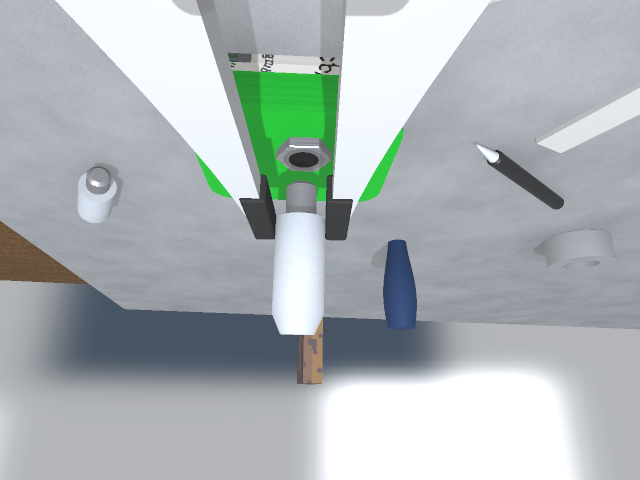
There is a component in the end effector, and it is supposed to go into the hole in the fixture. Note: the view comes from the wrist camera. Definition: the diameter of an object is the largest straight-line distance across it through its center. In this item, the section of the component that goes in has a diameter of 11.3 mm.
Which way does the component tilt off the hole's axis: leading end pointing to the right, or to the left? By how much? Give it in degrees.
0°
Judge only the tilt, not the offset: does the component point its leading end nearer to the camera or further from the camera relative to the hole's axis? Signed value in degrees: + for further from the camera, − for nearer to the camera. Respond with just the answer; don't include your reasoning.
-6
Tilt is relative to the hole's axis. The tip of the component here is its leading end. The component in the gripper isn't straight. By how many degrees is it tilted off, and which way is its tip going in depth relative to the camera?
6°, tip toward the camera
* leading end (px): (301, 184)
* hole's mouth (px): (303, 160)
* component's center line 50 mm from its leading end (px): (297, 318)
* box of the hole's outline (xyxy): [288, 152, 318, 167]
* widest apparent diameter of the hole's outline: 30 px
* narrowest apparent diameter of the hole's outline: 15 px
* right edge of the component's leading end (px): (312, 184)
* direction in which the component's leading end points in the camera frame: [0.02, -0.97, 0.24]
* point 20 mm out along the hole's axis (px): (302, 206)
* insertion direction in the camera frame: [0.01, -0.94, 0.34]
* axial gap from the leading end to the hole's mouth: 12 mm
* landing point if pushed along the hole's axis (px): (302, 157)
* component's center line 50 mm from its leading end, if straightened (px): (298, 316)
